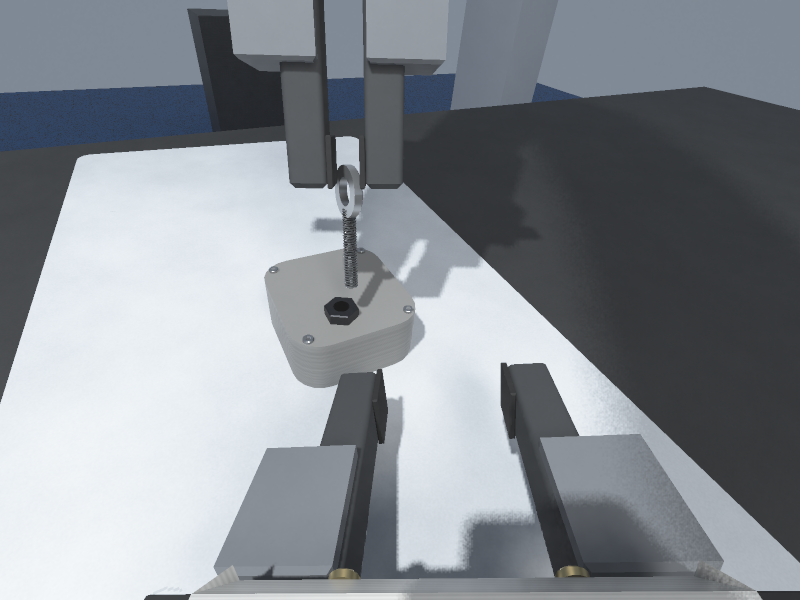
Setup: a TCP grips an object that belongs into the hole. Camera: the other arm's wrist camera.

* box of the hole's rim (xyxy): [333, 301, 349, 311]
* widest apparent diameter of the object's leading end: 13 px
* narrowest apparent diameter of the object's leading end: 4 px
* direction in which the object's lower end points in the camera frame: [-0.02, 0.93, 0.37]
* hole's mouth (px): [341, 306]
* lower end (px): [351, 286]
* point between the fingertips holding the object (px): [348, 186]
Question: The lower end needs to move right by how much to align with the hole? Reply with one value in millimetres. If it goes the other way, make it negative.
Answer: -3.8
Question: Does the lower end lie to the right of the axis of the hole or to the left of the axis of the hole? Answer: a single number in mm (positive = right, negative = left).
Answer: 3.8
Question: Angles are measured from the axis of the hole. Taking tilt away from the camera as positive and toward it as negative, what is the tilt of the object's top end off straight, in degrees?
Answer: +18°
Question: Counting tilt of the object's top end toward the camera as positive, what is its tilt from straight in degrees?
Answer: -18°
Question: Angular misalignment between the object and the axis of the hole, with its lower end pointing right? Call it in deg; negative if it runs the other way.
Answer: 1
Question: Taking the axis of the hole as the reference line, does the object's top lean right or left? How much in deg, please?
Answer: left, 1 degree
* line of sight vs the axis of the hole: 49 degrees
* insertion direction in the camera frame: [-0.08, 0.77, 0.64]
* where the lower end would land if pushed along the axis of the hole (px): [351, 306]
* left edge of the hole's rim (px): [333, 306]
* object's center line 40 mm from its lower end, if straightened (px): [351, 182]
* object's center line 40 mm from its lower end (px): [347, 172]
